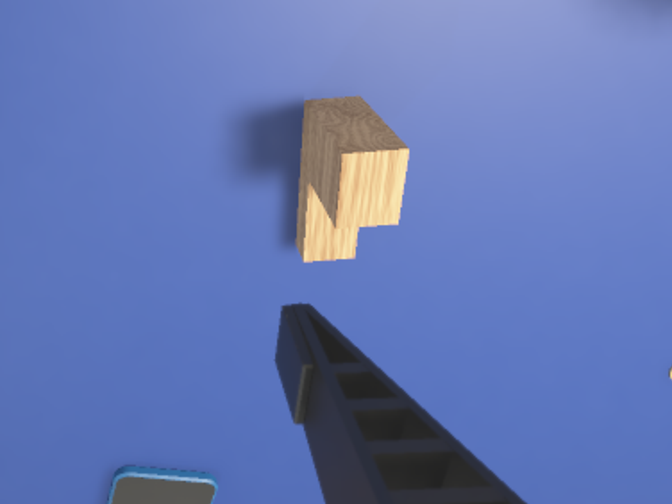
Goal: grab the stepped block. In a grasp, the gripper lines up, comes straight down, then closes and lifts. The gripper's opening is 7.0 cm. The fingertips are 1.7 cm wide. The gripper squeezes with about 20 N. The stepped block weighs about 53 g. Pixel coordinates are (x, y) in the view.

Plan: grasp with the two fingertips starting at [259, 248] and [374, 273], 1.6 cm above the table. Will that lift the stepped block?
No.
